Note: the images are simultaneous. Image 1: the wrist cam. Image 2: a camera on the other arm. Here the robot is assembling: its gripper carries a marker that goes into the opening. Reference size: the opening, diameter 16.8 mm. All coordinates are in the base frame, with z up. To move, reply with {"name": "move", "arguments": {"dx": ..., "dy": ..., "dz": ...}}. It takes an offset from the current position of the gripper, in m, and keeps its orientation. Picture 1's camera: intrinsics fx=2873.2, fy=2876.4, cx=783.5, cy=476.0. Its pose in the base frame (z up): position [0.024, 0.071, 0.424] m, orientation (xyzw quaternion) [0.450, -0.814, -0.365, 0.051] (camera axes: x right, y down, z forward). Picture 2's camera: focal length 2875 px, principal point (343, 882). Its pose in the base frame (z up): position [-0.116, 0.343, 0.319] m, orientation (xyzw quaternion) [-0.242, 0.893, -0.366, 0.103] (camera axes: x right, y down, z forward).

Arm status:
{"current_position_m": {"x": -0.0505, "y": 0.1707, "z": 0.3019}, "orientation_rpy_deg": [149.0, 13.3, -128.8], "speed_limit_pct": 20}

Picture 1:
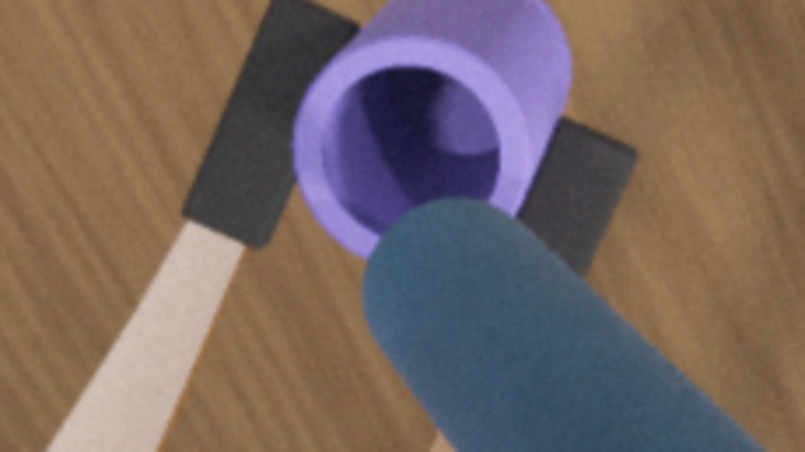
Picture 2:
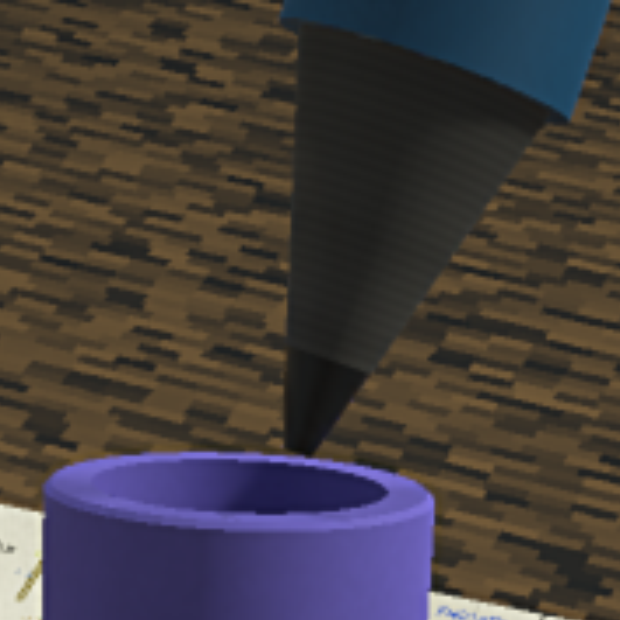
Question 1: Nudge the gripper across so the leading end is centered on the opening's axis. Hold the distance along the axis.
{"name": "move", "arguments": {"dx": 0.0058, "dy": -0.0035, "dz": -0.0029}}
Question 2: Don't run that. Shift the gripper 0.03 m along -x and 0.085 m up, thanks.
{"name": "move", "arguments": {"dx": -0.0300, "dy": 0.0000, "dz": 0.0850}}
